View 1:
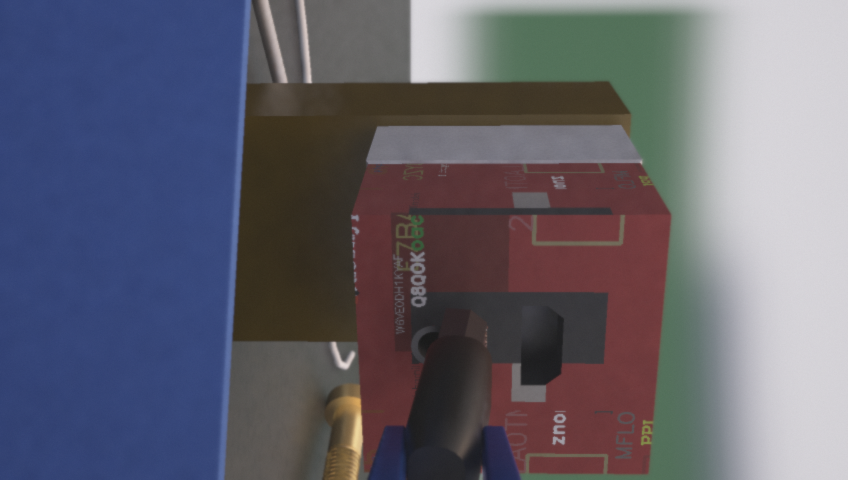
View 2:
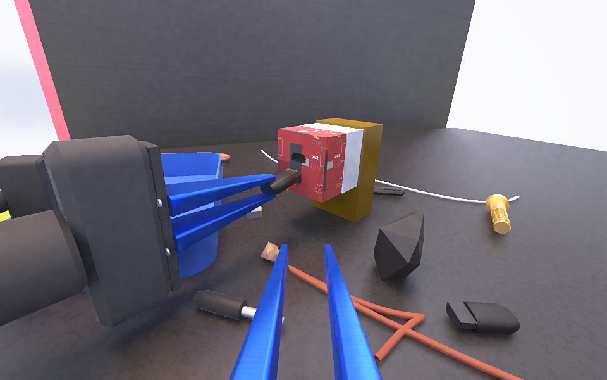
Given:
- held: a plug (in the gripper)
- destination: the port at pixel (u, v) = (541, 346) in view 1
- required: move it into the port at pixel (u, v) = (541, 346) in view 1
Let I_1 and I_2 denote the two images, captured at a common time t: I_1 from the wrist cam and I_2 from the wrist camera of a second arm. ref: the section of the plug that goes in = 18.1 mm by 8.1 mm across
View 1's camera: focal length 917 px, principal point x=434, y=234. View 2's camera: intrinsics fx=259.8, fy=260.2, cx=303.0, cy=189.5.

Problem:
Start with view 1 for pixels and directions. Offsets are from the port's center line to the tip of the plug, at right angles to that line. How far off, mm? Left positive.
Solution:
15.2 mm

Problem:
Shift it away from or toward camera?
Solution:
Away

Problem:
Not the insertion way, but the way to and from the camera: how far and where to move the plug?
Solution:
3.6 mm farther from the camera

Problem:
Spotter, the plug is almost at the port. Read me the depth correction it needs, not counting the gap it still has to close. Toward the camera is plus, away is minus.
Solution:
-3.6 mm

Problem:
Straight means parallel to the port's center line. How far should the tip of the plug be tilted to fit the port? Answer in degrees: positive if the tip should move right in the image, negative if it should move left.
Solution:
-8°

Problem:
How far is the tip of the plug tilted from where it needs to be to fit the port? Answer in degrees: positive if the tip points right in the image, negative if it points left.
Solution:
+8°

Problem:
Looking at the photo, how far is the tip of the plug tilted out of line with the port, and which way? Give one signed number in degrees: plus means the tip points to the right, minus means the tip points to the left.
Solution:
8°

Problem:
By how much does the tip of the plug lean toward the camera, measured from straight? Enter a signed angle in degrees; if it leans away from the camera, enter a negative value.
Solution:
5°

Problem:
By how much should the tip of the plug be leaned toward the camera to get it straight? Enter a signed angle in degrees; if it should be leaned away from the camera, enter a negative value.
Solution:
-5°

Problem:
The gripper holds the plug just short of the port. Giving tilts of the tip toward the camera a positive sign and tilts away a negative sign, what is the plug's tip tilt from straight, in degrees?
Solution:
+5°
